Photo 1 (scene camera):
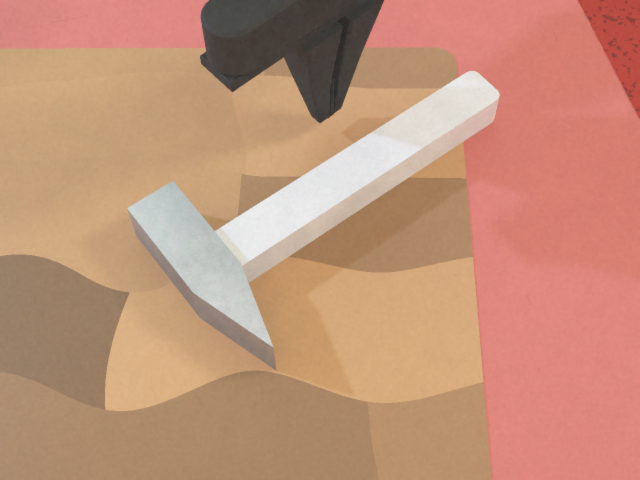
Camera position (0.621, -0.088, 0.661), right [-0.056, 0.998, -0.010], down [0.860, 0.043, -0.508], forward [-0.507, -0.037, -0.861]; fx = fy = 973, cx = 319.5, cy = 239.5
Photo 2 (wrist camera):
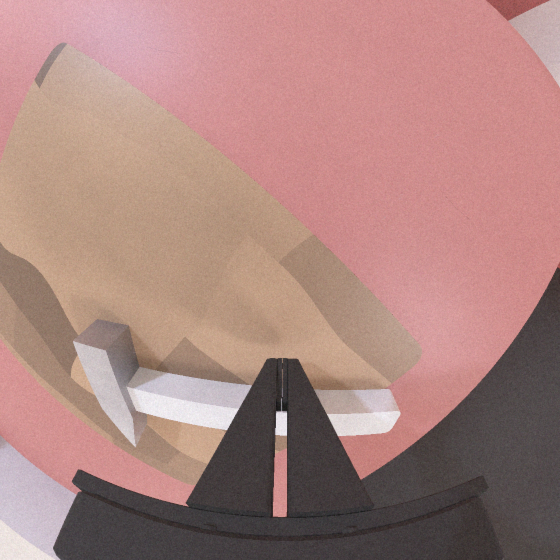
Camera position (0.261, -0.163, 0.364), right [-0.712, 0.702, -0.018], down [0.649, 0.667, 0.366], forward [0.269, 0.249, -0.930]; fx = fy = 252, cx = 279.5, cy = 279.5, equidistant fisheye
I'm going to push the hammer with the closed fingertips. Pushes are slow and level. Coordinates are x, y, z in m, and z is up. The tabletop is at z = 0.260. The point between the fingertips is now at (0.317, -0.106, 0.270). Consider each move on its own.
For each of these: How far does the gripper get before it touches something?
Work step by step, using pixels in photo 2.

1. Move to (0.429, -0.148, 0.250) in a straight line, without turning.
Path of the gripper's tip: (282, 362) to (135, 384)
Height above the table: 0.010 m to -0.010 m
After 0.046 m, a finger hits the hammer at (185, 400).
Answer: About 0.046 m

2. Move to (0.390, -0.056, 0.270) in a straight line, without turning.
Path of the gripper's tip: (282, 362) to (257, 451)
Height above the table: 0.010 m to 0.010 m
After 0.024 m, a finger hits the hammer at (257, 411).
Answer: About 0.024 m

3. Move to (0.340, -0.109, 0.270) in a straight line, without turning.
Path of the gripper's tip: (282, 362) to (247, 382)
Height above the table: 0.010 m to 0.010 m
Nothing is in the way.
Answer: All the way

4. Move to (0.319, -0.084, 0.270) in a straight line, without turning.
Path of the gripper's tip: (282, 362) to (310, 387)
Height above the table: 0.010 m to 0.010 m
Nothing is in the way.
Answer: All the way

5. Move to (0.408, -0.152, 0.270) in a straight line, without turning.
Path of the gripper's tip: (282, 362) to (129, 388)
Height above the table: 0.010 m to 0.010 m
After 0.060 m, a finger hits the hammer at (163, 395).
Answer: About 0.060 m
